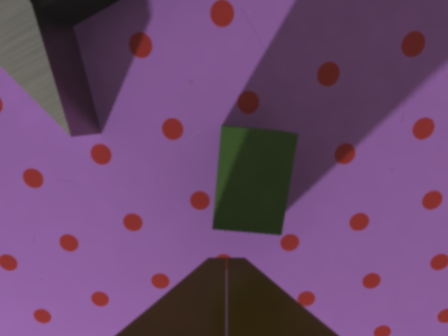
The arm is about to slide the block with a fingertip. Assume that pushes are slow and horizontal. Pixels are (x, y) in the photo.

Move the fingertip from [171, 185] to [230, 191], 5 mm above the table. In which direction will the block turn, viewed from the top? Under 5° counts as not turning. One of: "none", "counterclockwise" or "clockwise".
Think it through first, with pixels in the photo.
In the photo, it goes mostly right.
The center of mass is at [250, 176].
The push's line passes below the center of mass.
Pushing right, below the center of mass, turns it counterclockwise.
Answer: counterclockwise
